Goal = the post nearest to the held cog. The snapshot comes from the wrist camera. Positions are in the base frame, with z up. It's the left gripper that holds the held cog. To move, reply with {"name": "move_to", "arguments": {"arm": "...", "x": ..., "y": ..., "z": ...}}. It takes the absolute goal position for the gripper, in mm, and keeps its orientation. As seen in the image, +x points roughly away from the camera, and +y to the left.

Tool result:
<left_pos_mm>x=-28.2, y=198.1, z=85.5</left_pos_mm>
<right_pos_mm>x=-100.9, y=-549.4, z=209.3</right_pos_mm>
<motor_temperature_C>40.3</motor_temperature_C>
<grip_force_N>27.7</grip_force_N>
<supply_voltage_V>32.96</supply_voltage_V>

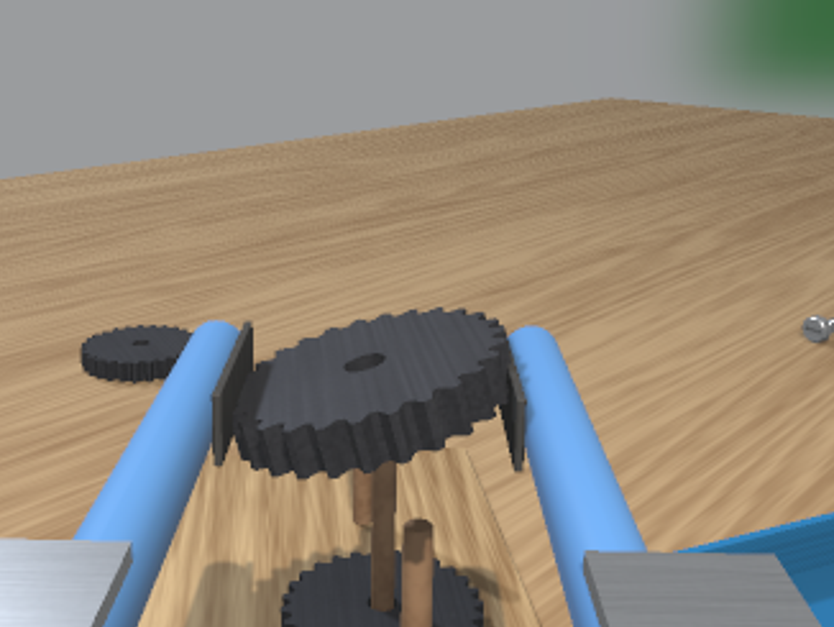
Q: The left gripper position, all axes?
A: x=-28.2, y=198.1, z=85.5
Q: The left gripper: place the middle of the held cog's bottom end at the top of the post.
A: {"name": "move_to", "arguments": {"arm": "left", "x": -24.8, "y": 190.3, "z": 62.2}}
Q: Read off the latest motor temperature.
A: 40.3 C
